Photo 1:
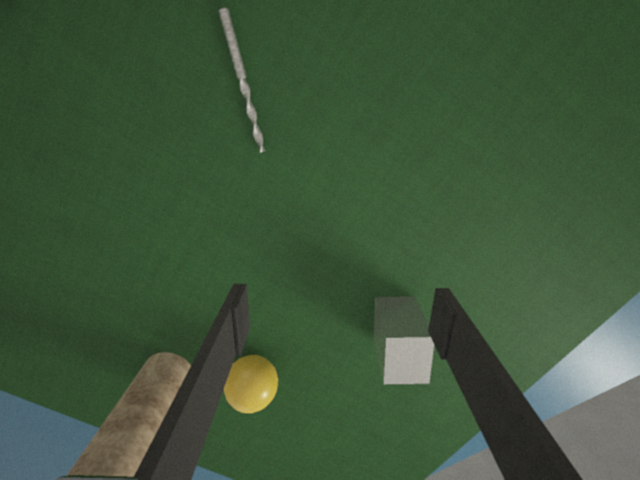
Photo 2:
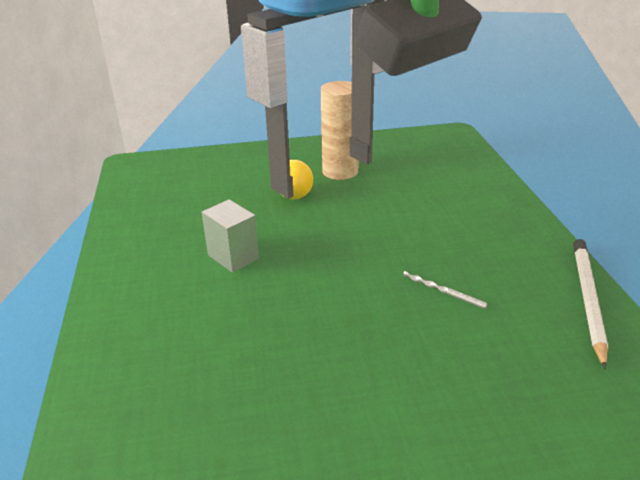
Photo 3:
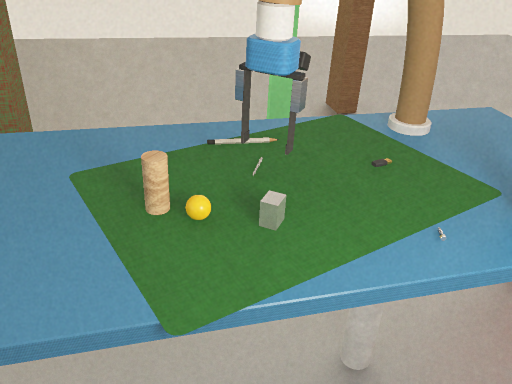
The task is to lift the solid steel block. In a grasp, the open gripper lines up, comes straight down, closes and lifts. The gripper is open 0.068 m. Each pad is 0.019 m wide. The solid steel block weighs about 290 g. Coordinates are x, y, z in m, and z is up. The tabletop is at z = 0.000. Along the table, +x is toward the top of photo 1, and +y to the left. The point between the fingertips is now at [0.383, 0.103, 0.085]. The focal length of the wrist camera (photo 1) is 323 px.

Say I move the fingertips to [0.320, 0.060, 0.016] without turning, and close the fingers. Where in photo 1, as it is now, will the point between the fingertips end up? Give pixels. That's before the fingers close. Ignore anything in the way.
[400, 329]

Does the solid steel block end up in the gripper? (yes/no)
yes
